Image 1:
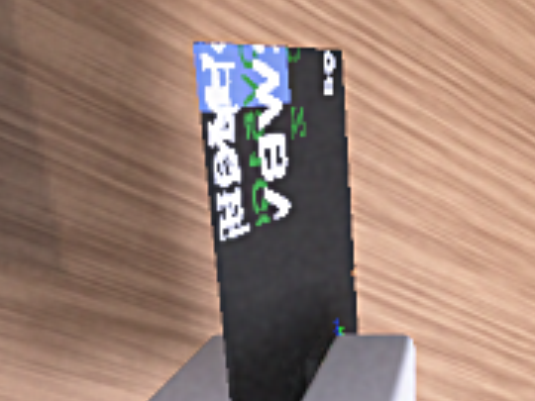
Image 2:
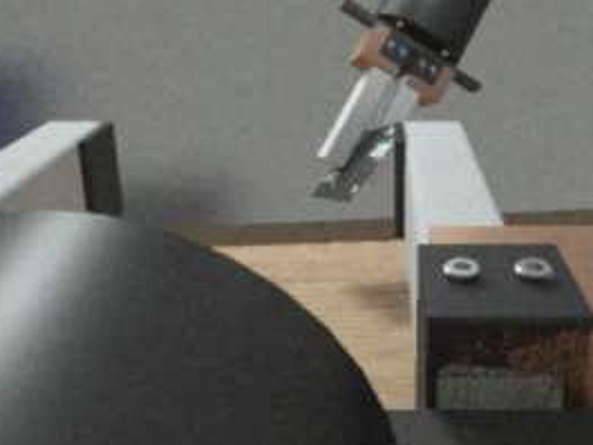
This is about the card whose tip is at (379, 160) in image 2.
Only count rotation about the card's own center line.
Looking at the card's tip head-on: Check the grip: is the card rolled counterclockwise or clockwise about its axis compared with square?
clockwise
